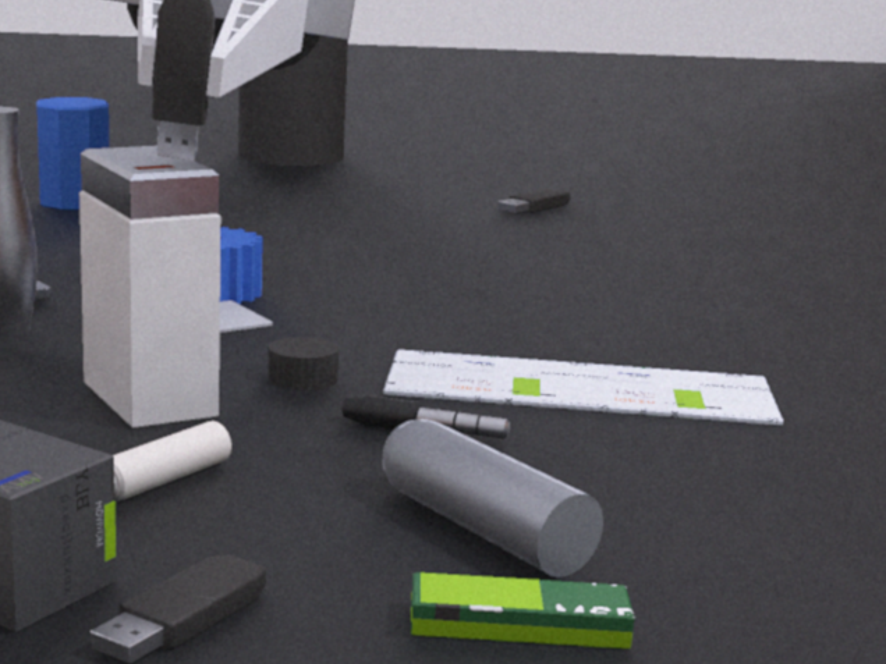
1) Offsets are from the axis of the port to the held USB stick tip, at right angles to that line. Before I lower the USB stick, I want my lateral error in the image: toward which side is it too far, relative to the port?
The right.
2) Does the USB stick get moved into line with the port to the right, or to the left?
left
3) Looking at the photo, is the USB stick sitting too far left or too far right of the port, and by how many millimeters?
Too far right, 7.0 mm
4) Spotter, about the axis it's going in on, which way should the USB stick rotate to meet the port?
Counterclockwise
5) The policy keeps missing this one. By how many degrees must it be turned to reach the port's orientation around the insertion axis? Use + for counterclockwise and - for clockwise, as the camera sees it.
30°
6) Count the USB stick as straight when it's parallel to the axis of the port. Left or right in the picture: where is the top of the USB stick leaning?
Right
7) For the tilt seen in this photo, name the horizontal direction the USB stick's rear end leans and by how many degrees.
Right, 4°
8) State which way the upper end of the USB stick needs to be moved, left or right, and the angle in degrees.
Left, 4 degrees
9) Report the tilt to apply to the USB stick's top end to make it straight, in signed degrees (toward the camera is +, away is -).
-12°
